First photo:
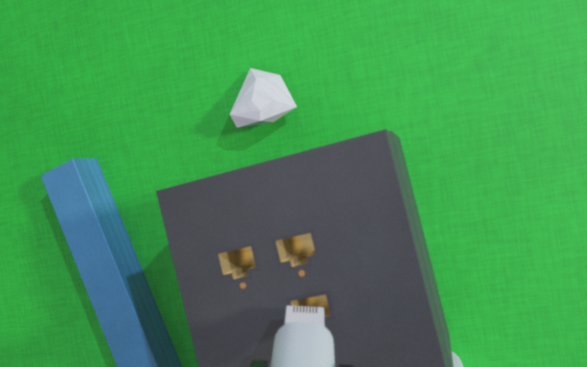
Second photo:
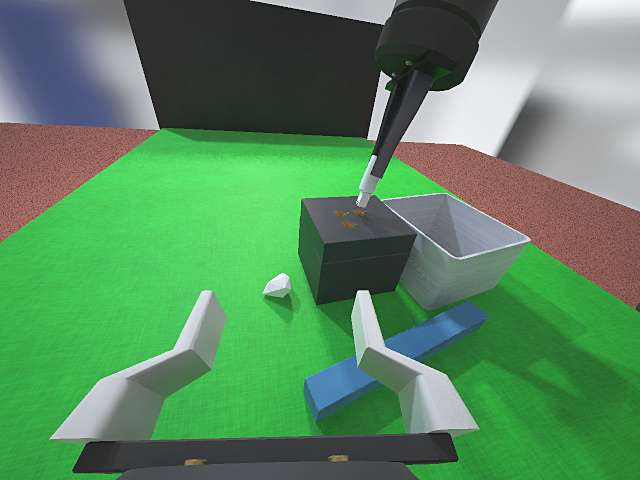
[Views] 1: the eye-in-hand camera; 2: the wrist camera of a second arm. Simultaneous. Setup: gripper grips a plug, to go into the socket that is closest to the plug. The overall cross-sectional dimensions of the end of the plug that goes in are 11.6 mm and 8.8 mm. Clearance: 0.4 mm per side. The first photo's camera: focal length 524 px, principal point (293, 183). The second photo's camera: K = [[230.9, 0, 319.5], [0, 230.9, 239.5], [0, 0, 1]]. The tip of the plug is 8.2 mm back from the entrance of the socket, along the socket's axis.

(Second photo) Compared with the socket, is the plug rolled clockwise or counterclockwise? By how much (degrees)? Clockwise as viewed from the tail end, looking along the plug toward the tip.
Clockwise, 18°
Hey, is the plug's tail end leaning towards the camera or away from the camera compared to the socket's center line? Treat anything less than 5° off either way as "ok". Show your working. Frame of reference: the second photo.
If it were straight, the plug would be seen about 64° from end-on
It's seen about 80° from end-on
Its tail end leans 80 - 64 = 16° away from the camera, so its tip points towards the camera
Answer: Away
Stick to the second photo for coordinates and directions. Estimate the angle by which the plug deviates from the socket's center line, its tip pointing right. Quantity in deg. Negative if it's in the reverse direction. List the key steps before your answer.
Tip at (359, 205)
30 mm back along its center line: (371, 176)
If it were straight, that would be at (366, 176)
The difference has a component of 5.6 px right
At about 1.07 px/mm, that's 5.6 / 1.07 = 5.2 mm
Its tail end leans asin(5.2 / 30) = 10° that way, so its tip points left
Answer: -10
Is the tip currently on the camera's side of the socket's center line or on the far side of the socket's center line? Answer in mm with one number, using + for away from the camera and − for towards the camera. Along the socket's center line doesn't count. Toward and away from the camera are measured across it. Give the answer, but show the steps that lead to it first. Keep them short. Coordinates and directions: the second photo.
The second photo: tip at (359, 205), socket at (358, 212)
The first photo: tip at (305, 315), socket at (310, 308)
Let g be the gap along the axis, d the offset away from the second photo's camera, and s the offset to the right in the second photo
s ≈ 0.0 mm
In the second photo it looks 7.3 mm out along the axis: 0.89 g + 0.46 d = 7.3
In the first photo it looks 0.0 mm across the axis (right is positive): 0.93 d + 0.36 s = 0.0
Solving: g = 8.2 mm, d = 0.0 mm
Answer: 0.0
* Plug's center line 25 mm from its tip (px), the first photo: (302, 363)
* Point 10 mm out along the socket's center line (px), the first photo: (303, 317)
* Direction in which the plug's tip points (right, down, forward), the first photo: [0.04, -0.28, 0.96]
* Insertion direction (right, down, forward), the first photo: [0.25, -0.04, 0.97]
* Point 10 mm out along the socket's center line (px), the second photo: (360, 203)
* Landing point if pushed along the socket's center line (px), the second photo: (358, 212)
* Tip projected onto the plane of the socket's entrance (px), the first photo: (310, 308)
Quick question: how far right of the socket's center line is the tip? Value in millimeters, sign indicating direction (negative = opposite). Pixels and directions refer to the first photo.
0.0
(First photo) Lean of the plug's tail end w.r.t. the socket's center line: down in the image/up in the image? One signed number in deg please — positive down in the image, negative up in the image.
14
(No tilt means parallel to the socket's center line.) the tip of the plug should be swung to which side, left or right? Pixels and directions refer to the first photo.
right
